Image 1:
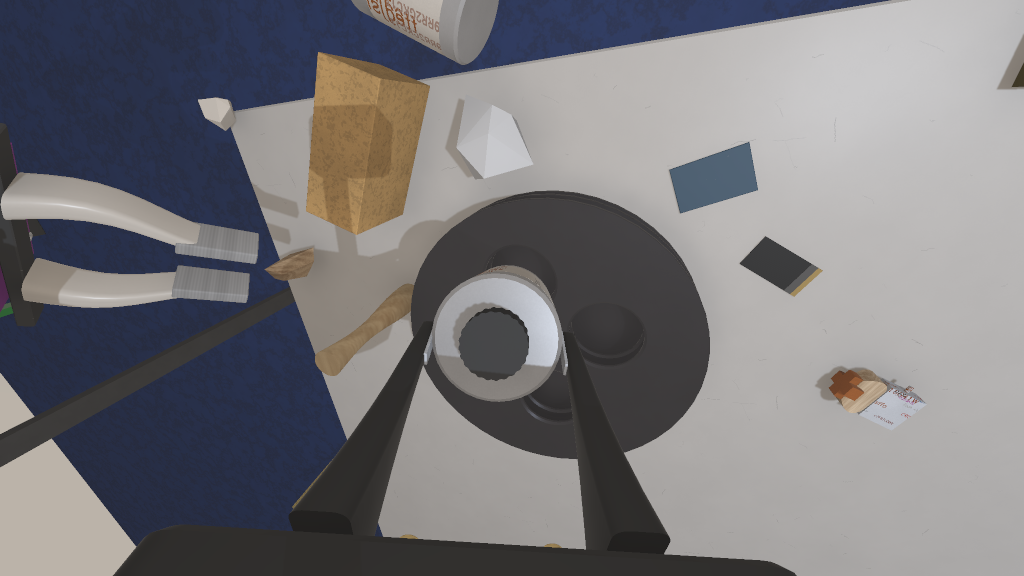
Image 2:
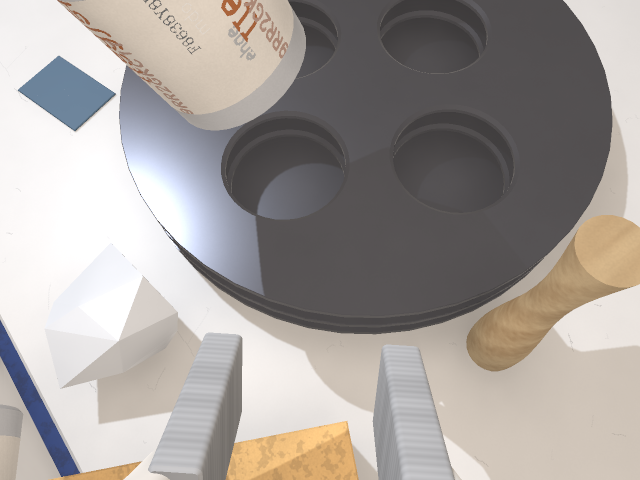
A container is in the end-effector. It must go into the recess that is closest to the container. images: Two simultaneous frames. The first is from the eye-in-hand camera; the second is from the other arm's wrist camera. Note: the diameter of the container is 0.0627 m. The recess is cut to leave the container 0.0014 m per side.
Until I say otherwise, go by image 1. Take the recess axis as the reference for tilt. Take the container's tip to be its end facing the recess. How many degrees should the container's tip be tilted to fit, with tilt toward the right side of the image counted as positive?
12°
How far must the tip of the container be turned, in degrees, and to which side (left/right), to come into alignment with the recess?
12 degrees, right
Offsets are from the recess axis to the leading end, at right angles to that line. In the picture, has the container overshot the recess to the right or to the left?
It has overshot to the right.
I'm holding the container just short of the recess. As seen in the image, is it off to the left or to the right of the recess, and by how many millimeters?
To the right, 10 mm
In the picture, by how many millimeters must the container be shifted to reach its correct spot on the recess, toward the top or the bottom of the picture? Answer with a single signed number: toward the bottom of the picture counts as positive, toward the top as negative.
+10 mm
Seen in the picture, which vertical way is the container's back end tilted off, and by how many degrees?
Up, 19°
